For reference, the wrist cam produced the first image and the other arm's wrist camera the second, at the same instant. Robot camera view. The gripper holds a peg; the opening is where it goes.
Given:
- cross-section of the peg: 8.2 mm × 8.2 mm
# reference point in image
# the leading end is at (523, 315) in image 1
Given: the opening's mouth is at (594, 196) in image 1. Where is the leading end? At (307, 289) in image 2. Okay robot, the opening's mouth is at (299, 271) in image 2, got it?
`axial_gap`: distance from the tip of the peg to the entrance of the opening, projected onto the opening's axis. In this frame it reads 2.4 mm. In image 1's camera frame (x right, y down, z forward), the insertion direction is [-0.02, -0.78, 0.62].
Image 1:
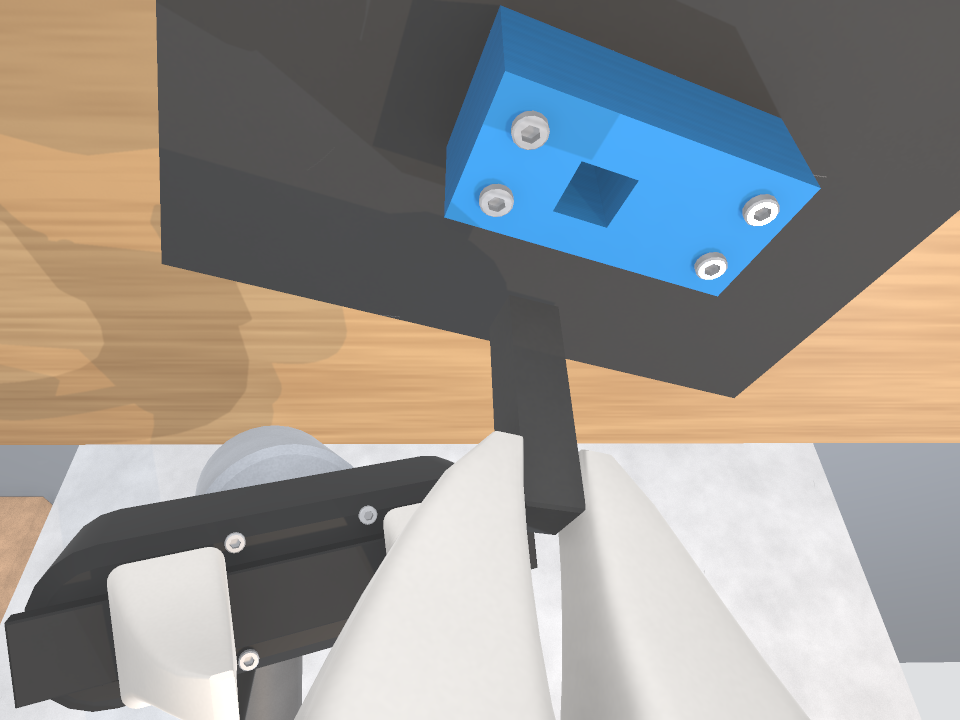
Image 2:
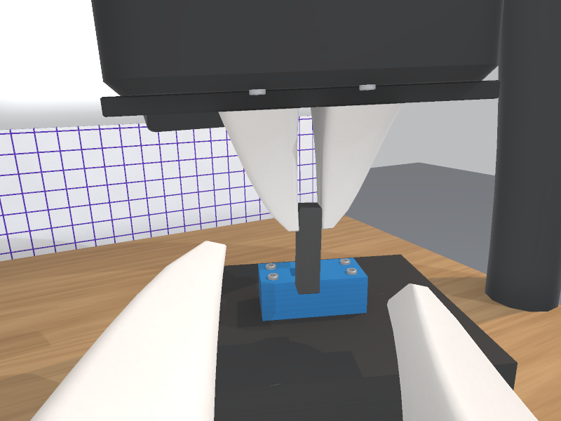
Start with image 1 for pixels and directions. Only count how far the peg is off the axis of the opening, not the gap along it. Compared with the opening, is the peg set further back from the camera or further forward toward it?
Further back
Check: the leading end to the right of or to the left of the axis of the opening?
Left
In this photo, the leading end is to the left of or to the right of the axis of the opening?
Left
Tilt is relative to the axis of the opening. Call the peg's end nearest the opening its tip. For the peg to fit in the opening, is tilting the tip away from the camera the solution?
Yes
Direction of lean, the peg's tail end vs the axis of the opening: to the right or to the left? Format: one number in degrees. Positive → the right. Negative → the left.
1
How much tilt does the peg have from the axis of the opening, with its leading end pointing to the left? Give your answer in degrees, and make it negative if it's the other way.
1
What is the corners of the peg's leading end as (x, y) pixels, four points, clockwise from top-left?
(510, 295), (554, 305), (534, 334), (492, 324)
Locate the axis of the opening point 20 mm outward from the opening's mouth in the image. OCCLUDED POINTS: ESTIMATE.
(617, 306)
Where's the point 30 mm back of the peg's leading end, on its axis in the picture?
(539, 493)
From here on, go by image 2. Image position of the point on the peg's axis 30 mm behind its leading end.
(308, 215)
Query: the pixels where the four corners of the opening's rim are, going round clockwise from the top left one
(289, 268), (307, 267), (310, 274), (291, 276)
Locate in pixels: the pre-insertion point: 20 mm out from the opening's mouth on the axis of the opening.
(299, 228)
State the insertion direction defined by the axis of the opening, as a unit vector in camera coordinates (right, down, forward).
[0.02, 0.96, 0.27]
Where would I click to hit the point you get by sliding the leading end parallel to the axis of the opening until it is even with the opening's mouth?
(307, 295)
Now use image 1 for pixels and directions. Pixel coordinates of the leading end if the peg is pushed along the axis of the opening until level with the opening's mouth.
(522, 304)
